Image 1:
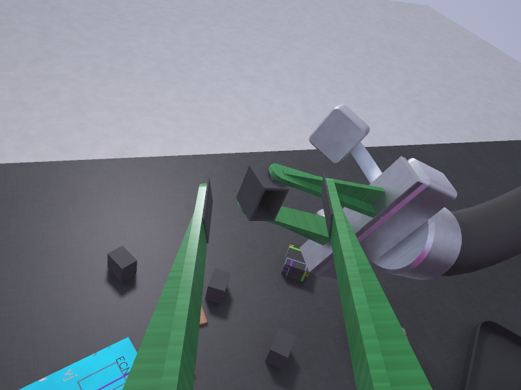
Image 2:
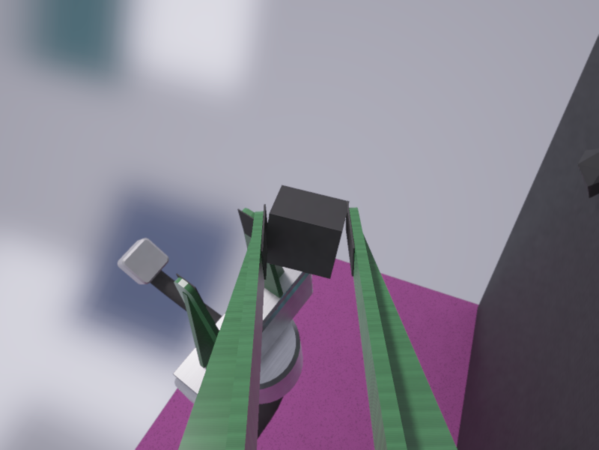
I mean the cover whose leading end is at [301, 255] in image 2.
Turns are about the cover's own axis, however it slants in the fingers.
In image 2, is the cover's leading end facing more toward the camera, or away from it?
away

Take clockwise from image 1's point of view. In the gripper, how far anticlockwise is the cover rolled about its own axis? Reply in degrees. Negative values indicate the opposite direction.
13

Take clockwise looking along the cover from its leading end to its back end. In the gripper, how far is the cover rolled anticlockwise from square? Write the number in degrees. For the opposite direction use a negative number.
13

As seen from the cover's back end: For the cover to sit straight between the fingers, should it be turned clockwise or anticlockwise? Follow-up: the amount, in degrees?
anticlockwise, 13°

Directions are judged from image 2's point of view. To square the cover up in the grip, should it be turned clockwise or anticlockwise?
anticlockwise
